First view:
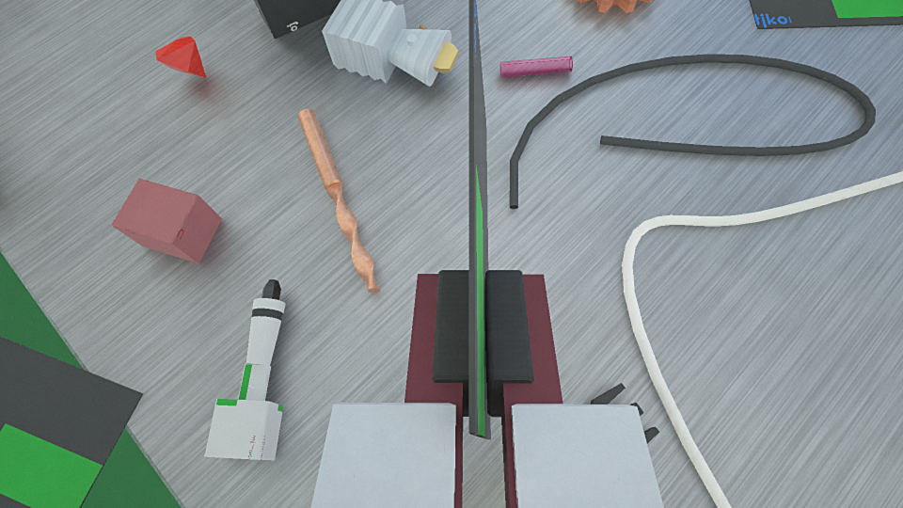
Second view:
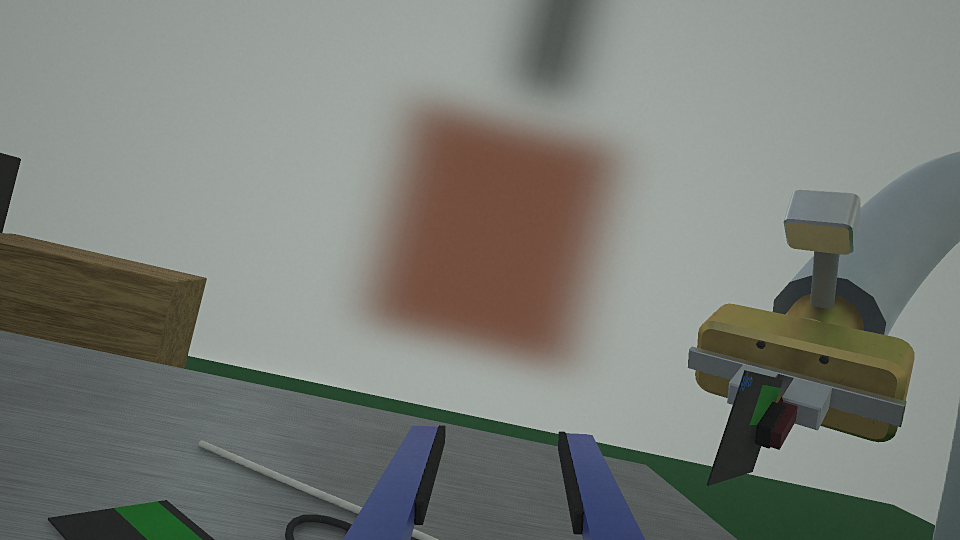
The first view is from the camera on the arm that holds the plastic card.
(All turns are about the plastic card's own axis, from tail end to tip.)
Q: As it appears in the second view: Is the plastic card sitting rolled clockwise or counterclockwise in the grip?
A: clockwise
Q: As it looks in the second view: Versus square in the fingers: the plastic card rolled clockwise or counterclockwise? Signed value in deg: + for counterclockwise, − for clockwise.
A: -4
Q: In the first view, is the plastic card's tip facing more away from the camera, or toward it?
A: away
